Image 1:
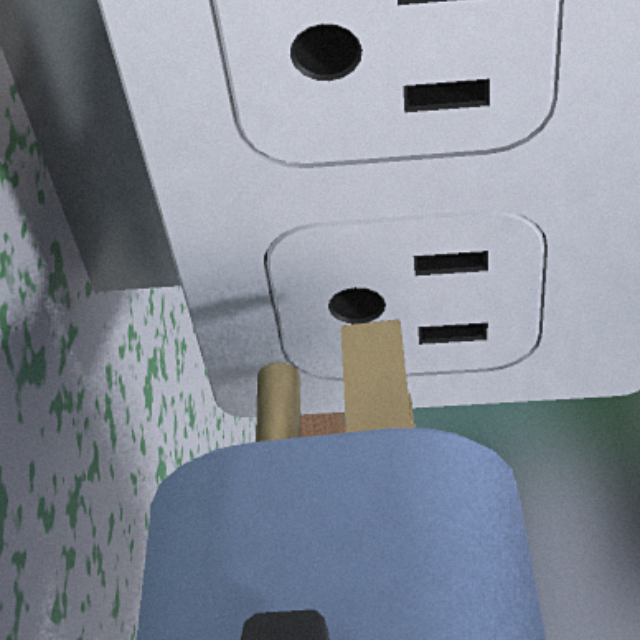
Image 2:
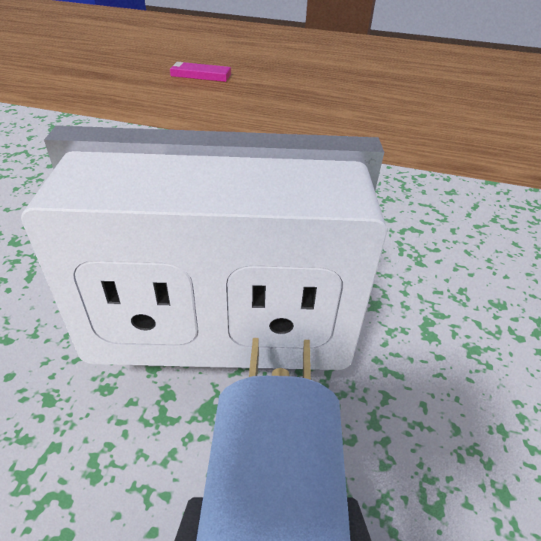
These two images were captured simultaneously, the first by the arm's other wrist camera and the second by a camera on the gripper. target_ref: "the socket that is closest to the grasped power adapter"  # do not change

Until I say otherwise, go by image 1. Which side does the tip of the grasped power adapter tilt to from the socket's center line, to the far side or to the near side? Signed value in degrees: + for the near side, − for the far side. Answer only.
-3

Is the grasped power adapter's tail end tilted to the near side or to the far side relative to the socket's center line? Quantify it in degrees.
near side, 3 degrees

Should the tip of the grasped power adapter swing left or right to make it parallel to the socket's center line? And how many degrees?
right, 1 degree

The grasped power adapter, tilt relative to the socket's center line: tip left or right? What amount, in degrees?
left, 1 degree
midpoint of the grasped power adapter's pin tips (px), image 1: (331, 367)
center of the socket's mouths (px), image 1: (407, 302)
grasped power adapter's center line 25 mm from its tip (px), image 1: (339, 583)
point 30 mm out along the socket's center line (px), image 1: (428, 551)
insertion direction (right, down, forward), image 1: [0.00, -0.68, 0.74]
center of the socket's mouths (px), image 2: (282, 311)
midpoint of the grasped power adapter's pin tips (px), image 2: (280, 358)
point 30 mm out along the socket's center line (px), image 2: (285, 416)
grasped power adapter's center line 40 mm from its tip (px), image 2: (274, 524)
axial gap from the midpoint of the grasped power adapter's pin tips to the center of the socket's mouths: 8.4 mm
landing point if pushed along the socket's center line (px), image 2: (280, 333)
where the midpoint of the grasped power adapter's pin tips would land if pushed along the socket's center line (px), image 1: (330, 307)
